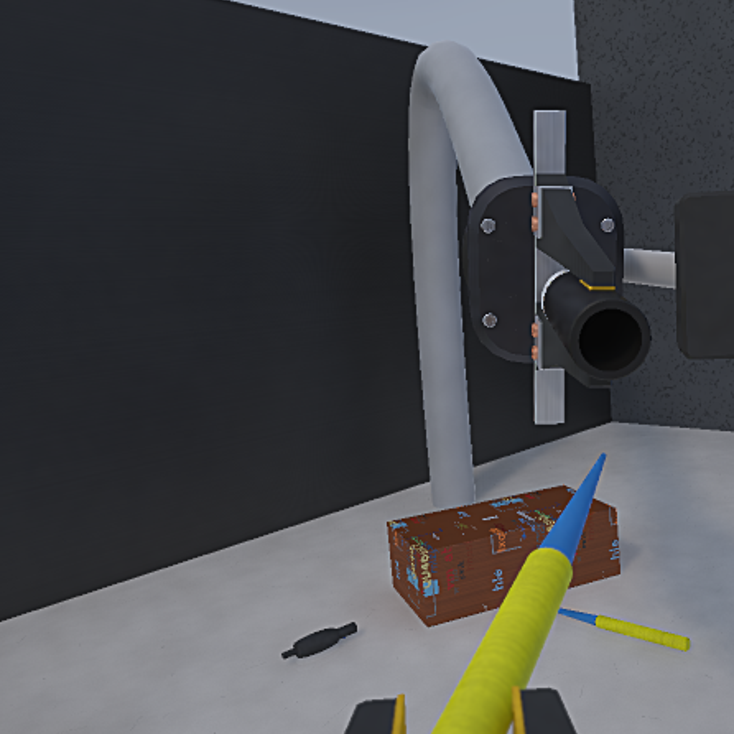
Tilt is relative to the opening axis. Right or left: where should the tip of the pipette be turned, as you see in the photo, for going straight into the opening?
left

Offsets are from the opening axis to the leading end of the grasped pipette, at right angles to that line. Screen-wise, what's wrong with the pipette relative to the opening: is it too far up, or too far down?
It's too far down on the screen.

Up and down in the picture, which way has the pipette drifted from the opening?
Down

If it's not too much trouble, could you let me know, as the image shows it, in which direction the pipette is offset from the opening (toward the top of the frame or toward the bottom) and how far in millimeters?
Toward the bottom of the frame, 24.9 mm

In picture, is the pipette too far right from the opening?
No
